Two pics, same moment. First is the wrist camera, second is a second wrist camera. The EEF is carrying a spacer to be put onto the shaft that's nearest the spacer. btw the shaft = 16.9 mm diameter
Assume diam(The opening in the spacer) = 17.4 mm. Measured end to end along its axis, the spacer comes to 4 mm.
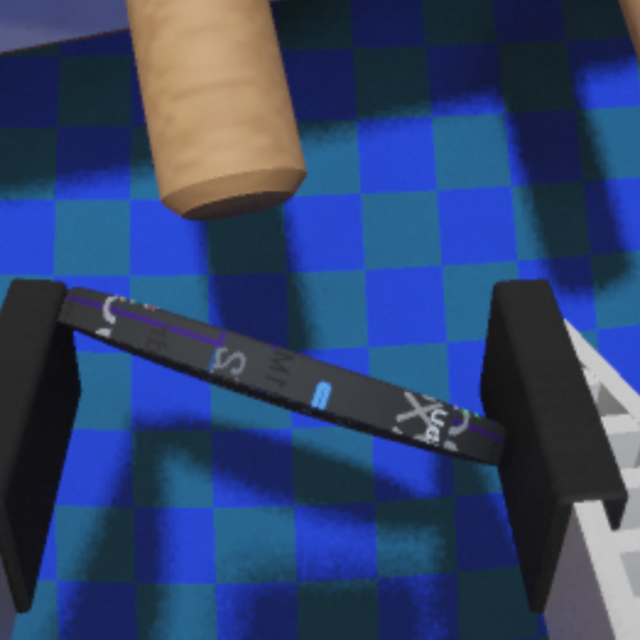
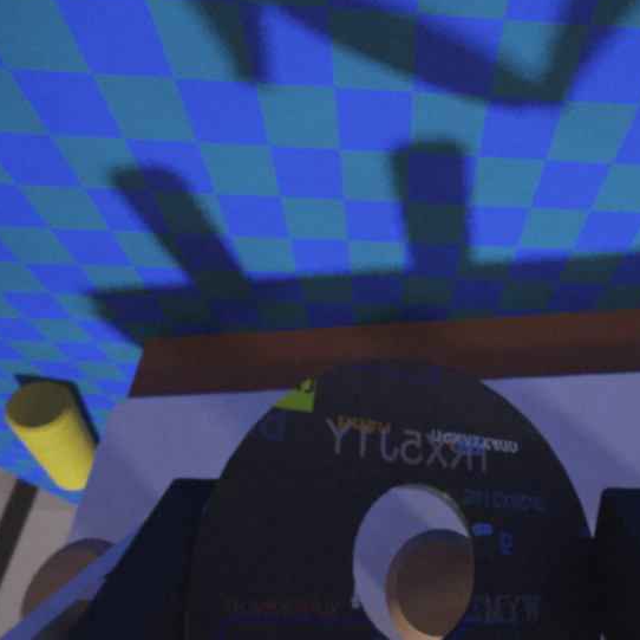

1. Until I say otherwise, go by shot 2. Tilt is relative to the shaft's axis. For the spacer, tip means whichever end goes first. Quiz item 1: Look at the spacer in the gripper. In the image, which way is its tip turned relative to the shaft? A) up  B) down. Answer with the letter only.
A
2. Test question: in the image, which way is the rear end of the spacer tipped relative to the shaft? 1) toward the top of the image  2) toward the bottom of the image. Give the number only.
2
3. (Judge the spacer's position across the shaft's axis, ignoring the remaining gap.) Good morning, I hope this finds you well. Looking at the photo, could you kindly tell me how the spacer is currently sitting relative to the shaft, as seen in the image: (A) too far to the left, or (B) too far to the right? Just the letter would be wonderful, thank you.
A
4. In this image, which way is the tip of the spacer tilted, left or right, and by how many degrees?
Left, 30 degrees
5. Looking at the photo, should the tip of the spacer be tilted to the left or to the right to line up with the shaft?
To the right.
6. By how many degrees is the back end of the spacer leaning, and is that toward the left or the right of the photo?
30°, toward the right.
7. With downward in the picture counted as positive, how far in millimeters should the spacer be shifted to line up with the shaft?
+0.7 mm
